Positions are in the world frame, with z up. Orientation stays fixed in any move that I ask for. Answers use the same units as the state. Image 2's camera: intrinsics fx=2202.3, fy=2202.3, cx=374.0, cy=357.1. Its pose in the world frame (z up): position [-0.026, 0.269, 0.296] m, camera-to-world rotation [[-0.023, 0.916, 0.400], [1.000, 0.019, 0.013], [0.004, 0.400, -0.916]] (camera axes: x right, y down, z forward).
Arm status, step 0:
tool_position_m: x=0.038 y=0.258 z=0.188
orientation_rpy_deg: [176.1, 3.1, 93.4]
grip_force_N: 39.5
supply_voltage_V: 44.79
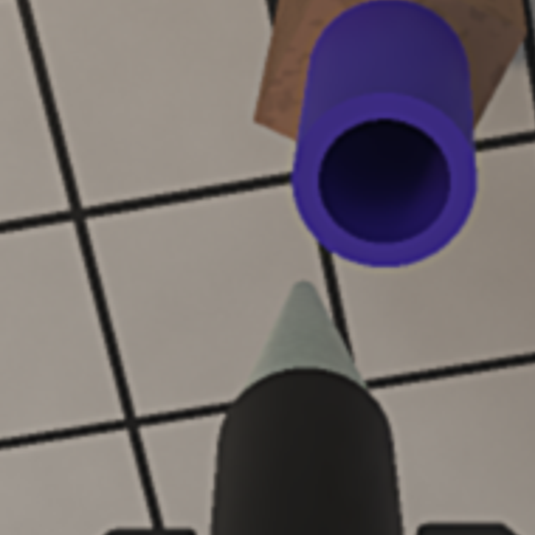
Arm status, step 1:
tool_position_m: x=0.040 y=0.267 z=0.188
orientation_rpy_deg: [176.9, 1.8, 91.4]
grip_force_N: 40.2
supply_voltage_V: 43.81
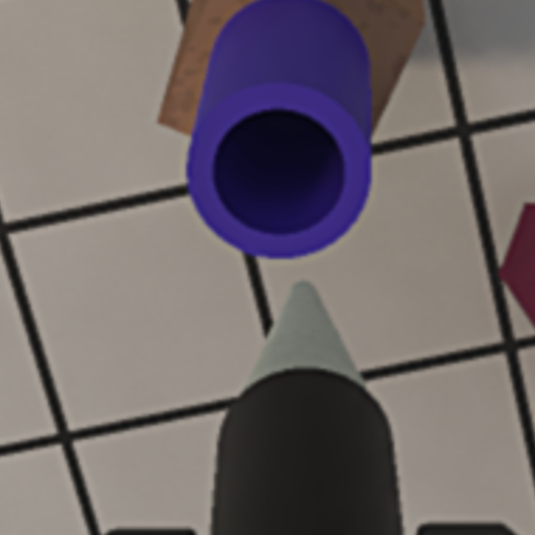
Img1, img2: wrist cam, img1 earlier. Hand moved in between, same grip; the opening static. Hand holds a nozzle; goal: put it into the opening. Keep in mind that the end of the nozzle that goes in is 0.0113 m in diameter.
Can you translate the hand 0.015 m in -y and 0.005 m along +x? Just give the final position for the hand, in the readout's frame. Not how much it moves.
x=0.045 y=0.252 z=0.188
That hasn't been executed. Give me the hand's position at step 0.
x=0.038 y=0.258 z=0.188
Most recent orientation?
[176.9, 1.8, 91.4]
